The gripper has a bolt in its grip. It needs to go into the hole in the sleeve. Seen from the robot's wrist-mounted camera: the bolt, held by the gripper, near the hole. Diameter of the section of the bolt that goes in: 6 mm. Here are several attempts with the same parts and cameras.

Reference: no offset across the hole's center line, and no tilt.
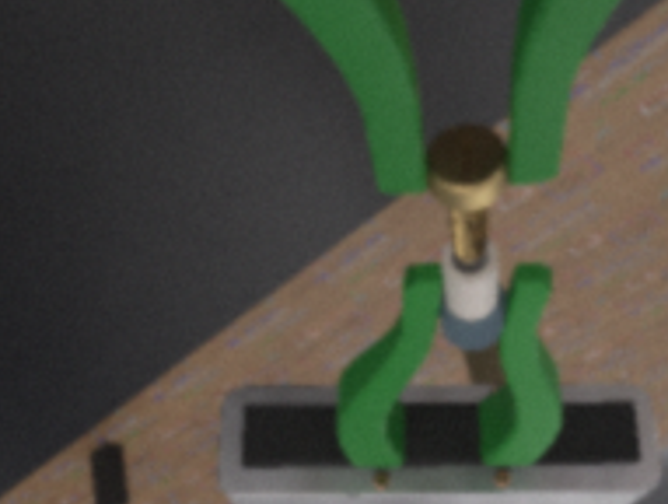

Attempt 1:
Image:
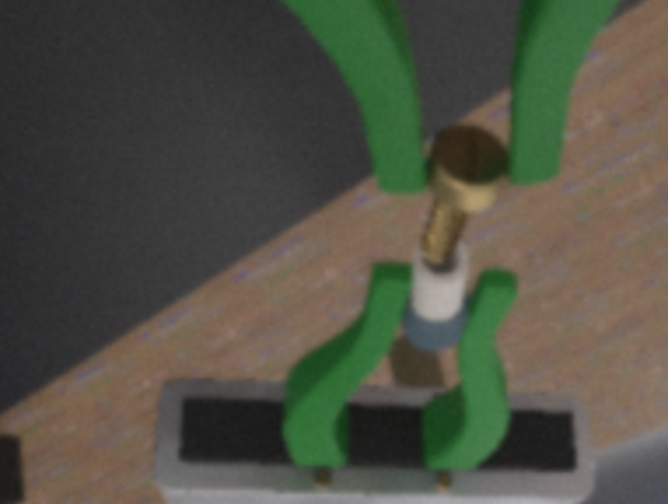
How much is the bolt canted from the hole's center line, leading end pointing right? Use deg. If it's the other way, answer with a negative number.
-8

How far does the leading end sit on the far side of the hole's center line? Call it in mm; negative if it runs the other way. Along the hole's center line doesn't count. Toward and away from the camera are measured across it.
-0.8

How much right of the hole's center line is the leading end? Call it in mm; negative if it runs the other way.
-0.8

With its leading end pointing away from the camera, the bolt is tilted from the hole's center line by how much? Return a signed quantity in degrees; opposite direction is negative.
-2

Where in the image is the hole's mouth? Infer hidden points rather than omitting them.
[441, 258]

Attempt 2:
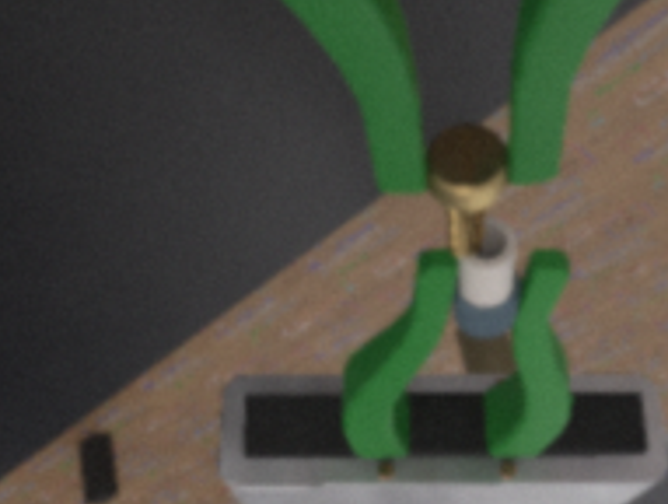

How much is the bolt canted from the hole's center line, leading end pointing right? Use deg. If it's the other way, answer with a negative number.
-1

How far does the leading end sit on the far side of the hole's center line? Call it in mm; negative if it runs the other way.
-0.1

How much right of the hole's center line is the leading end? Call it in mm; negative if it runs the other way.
-3.6

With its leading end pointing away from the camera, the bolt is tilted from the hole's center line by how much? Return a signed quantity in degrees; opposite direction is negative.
+1

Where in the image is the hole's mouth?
[487, 242]

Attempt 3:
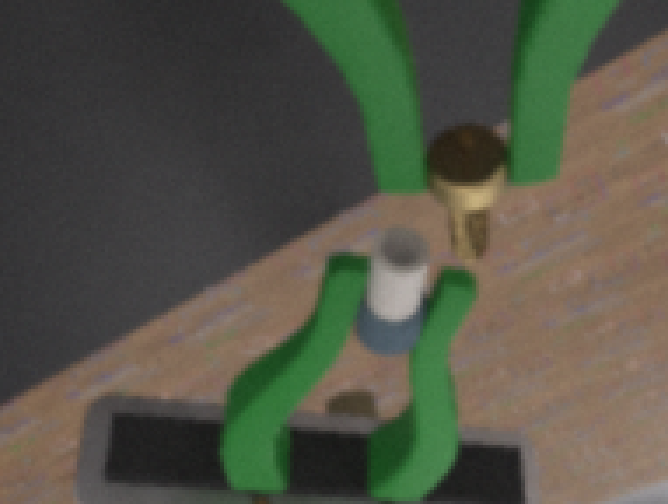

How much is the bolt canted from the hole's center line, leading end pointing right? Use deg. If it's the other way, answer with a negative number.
+11

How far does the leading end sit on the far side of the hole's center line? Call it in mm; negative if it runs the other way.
+3.5

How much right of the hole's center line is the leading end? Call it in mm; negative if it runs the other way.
+10.8

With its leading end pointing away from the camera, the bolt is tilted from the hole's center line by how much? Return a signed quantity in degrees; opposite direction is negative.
+9

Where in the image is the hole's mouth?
[400, 249]

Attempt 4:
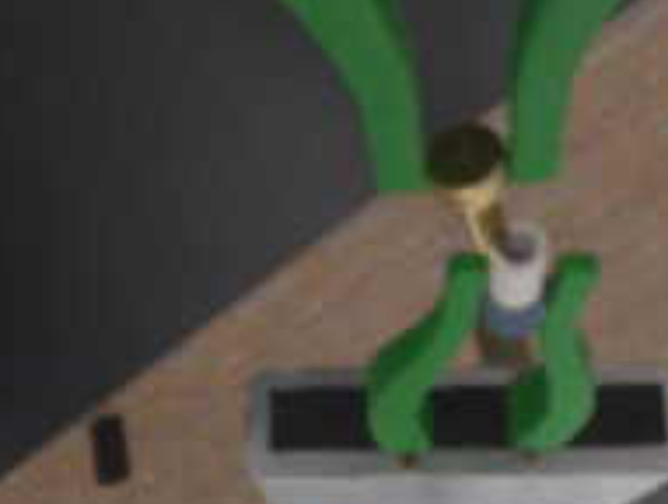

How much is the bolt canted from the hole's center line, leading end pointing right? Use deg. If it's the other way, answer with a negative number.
+10

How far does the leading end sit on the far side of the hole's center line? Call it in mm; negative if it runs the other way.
0.0

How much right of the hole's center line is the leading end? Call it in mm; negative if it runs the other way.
-4.4

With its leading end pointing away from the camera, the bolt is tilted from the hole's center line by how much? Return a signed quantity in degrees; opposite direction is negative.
+2

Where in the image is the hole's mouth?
[517, 246]

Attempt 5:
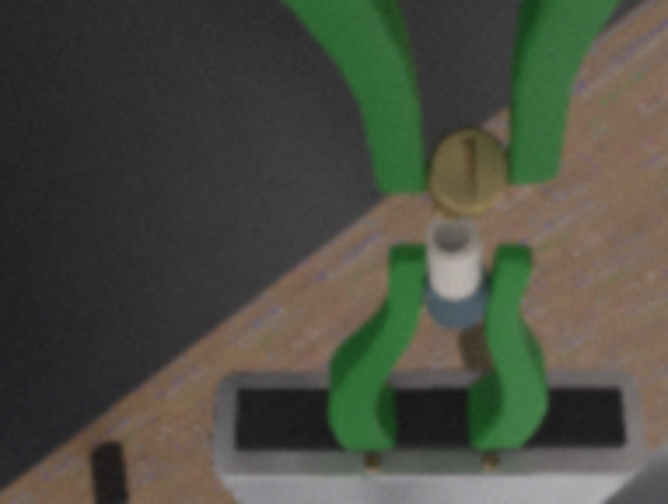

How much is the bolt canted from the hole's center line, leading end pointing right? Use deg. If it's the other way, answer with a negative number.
-8

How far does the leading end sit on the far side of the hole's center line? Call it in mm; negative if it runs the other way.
+1.4

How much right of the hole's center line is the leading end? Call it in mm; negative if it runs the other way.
0.0

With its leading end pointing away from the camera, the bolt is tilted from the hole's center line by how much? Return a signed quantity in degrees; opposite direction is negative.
+25

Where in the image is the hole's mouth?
[452, 236]
